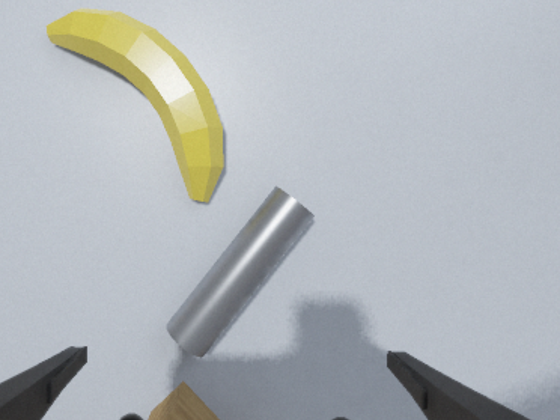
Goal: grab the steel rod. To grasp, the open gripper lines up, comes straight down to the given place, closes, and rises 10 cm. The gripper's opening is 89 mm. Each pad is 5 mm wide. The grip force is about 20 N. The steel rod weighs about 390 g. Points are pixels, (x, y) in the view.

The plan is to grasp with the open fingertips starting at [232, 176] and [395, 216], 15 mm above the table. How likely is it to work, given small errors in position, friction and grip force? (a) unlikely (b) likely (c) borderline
a
